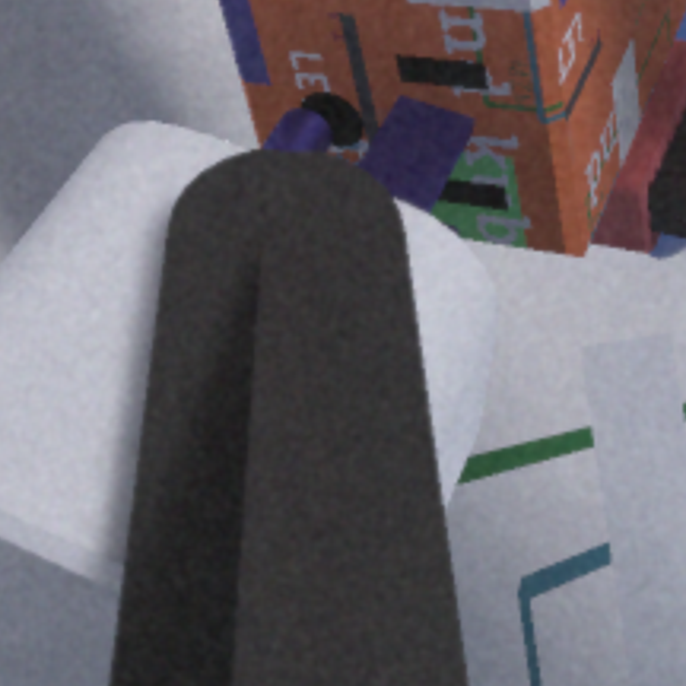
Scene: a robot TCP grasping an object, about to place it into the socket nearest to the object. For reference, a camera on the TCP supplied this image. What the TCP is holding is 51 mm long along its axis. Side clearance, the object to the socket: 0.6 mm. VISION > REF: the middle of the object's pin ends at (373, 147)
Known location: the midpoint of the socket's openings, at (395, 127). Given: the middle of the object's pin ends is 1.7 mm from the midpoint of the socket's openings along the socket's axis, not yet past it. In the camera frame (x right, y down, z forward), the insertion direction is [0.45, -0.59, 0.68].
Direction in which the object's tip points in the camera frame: [0.45, -0.59, 0.68]
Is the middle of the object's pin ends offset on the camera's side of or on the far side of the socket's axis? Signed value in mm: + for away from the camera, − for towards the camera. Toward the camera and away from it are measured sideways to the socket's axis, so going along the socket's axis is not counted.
1.6
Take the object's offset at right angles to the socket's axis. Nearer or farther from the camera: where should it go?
nearer
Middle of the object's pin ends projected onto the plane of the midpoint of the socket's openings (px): (381, 134)
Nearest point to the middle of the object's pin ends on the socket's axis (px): (387, 140)
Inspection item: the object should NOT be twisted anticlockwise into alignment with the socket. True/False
False
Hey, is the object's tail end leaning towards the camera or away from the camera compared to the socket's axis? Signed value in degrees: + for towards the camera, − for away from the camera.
0
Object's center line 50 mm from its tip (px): (67, 660)
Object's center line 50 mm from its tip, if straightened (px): (67, 660)
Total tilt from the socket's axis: 0 degrees
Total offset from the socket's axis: 1.8 mm
